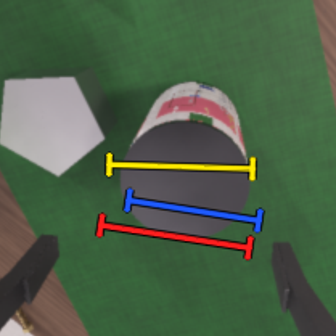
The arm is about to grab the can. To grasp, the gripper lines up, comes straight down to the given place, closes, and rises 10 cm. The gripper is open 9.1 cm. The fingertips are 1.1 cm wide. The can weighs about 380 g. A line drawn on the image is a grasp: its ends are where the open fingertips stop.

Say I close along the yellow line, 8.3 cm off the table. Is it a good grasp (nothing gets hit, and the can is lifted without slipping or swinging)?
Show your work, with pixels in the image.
Open fingertips: (109, 164) and (252, 168)
Way in: clear.
The fingers overlap it by 2.7 cm from their tips.
Width at the pads: 7.3 cm
Once gripped, the pads press on it head-on.
Weight: about 380 g
Center of mass: (190, 148), 0.2 cm horizontally from the middle of where it's gripped
The pads can hold that.
Answer: Yes
